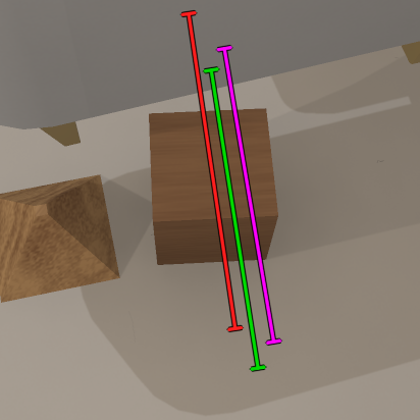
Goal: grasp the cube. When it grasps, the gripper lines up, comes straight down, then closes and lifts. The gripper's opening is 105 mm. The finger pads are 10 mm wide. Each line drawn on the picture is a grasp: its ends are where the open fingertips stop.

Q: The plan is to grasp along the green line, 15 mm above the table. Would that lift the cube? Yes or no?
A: Yes
